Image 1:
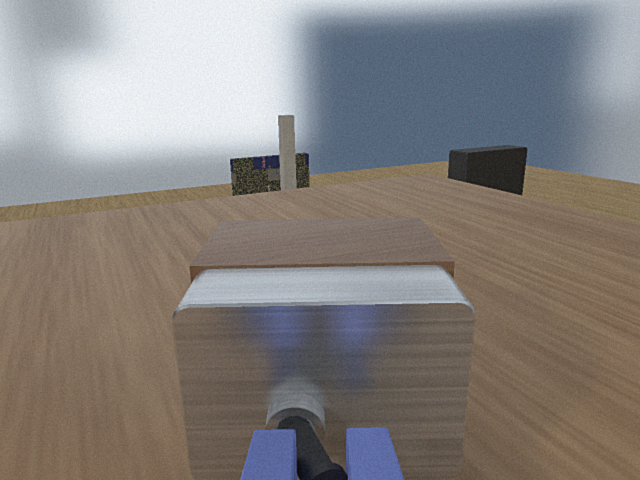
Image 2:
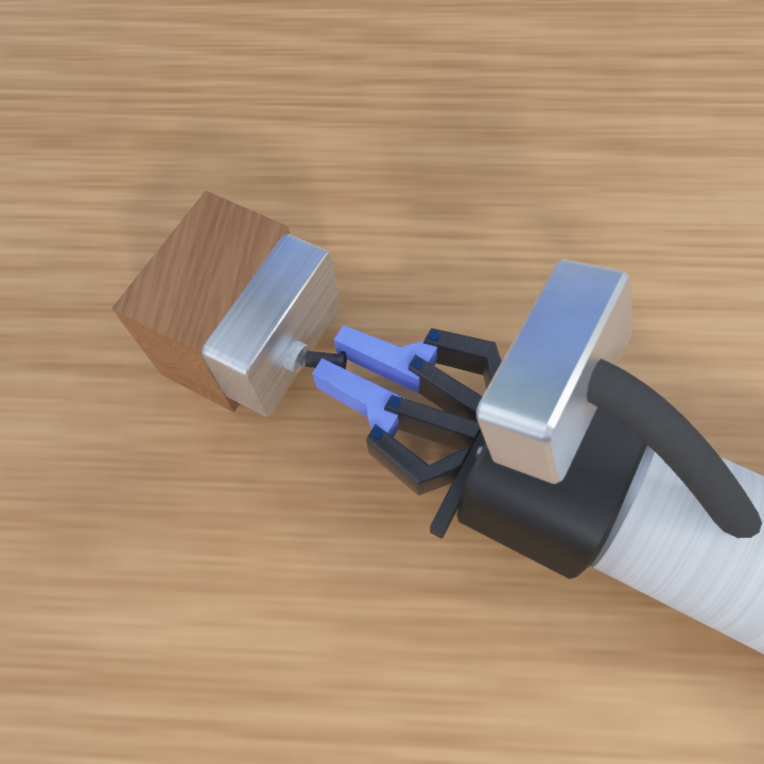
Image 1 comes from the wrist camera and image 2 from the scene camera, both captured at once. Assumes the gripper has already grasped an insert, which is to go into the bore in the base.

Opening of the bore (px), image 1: (294, 432)
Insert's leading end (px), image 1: (297, 436)
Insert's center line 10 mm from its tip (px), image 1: (313, 467)
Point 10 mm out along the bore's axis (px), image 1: (293, 466)
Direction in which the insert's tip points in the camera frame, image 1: [-0.36, -0.25, 0.90]
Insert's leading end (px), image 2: (306, 359)
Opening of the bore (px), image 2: (301, 359)
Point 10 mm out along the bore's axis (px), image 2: (321, 368)
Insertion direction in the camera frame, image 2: [-0.88, -0.42, 0.24]
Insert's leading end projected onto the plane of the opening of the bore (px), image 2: (302, 356)
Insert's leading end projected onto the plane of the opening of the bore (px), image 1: (298, 429)

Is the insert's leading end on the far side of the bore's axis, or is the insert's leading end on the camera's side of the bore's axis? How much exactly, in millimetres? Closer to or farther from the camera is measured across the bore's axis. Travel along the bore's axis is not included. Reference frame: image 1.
Camera's side, 1.0 mm

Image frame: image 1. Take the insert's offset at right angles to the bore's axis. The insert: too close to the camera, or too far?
Too close

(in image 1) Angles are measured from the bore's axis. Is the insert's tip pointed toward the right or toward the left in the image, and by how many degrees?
Toward the left, 21°

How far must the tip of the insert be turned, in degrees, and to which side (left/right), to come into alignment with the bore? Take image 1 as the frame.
21 degrees, right

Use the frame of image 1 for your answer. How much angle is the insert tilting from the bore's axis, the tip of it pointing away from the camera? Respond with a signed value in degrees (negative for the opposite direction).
3

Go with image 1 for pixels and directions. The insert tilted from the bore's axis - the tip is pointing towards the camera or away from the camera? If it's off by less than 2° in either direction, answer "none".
Away

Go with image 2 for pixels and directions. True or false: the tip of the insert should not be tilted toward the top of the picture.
False

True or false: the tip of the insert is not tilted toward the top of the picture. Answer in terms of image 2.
True
